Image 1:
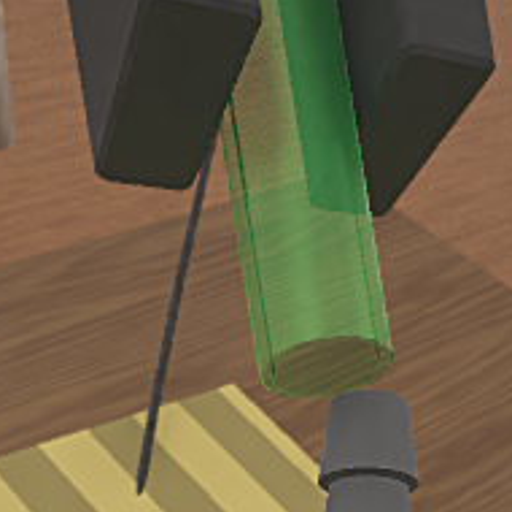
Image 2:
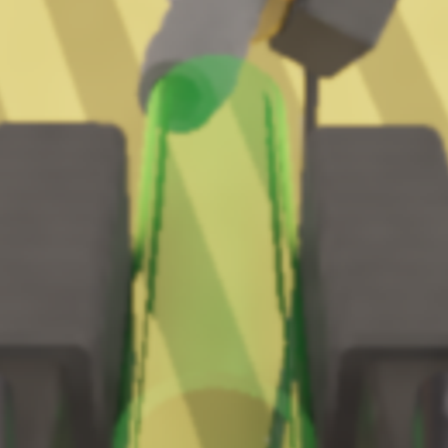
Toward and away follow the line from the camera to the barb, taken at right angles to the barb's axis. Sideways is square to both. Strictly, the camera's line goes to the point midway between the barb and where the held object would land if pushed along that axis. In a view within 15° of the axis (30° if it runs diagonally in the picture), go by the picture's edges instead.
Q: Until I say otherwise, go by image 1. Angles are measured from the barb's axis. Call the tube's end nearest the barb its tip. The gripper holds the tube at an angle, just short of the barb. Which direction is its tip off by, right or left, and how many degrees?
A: Right, 10 degrees

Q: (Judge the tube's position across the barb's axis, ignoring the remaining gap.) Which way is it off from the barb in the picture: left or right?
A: Left

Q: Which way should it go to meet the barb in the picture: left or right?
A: Right

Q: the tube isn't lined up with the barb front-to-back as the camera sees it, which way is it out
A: forward, toward the camera

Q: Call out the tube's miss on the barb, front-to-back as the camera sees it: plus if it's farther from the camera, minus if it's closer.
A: -1 mm
